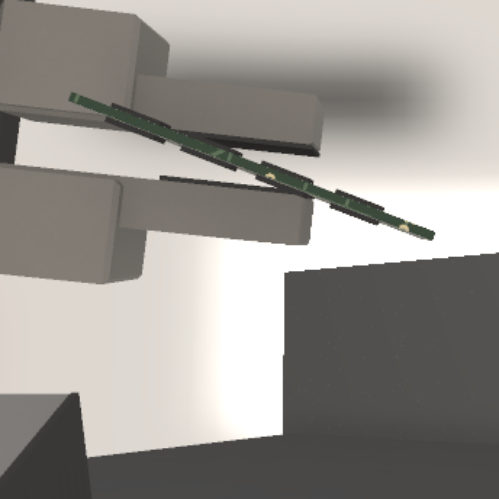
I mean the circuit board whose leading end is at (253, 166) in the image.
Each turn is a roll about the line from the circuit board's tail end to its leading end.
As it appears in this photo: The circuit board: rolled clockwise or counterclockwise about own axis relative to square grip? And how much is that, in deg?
clockwise, 15°

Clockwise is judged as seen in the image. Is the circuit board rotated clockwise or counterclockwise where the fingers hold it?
clockwise
